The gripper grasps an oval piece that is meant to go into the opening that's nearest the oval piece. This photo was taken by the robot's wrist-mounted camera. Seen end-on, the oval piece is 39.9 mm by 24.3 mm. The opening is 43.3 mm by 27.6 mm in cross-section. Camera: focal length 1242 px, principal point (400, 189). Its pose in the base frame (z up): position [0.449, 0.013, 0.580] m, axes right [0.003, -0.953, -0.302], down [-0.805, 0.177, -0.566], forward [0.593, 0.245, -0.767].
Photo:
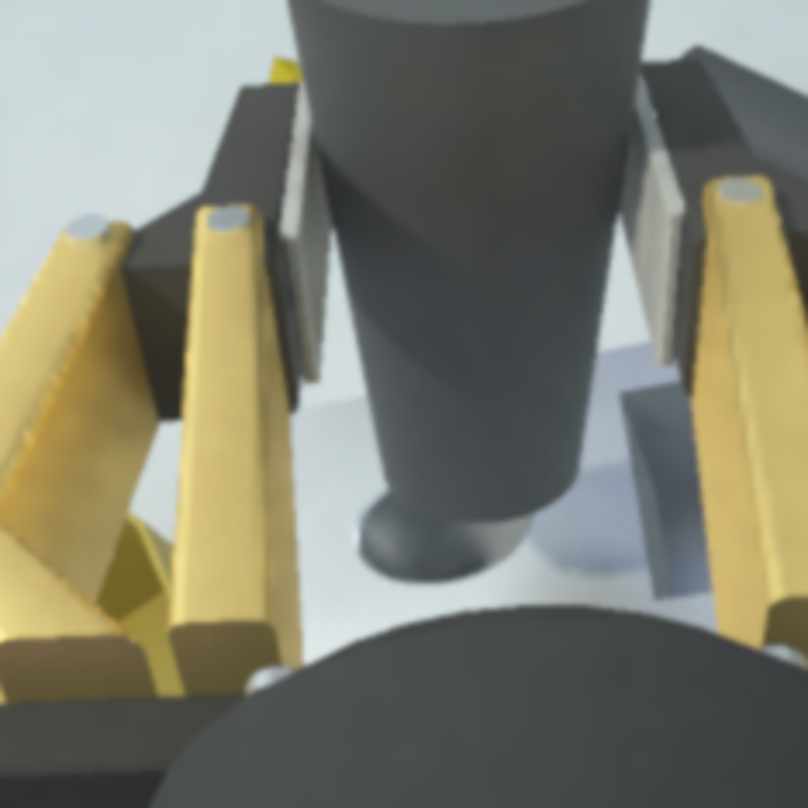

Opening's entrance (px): (441, 523)
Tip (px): (480, 465)
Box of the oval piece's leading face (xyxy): [383, 409, 579, 523]
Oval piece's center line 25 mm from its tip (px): (479, 414)
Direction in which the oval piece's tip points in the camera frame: [0.06, 0.56, 0.83]
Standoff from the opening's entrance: 48.5 mm
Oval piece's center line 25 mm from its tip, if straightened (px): (447, 411)
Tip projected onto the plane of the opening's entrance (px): (533, 547)
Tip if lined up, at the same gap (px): (378, 440)
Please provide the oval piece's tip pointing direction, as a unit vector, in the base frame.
[0.04, 0.24, -0.97]
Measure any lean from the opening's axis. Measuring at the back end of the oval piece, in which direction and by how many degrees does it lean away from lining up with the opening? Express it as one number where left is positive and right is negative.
-14°
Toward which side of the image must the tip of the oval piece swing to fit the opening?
Right
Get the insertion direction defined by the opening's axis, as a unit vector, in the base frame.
[0.00, 0.00, -1.00]
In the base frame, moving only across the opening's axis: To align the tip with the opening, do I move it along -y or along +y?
+y
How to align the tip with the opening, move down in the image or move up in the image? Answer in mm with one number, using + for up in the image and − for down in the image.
+8.5
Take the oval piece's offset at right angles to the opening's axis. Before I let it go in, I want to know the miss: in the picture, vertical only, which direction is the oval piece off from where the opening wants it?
Down
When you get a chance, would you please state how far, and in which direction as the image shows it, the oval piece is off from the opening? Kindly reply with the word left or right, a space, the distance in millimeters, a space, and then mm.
right 21.9 mm
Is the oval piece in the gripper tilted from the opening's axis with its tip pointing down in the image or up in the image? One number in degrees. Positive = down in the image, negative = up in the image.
-3
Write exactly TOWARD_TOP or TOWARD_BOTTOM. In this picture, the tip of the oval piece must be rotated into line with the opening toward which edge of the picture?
TOWARD_BOTTOM
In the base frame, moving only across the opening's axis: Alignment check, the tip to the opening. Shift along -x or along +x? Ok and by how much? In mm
8.4 mm +x
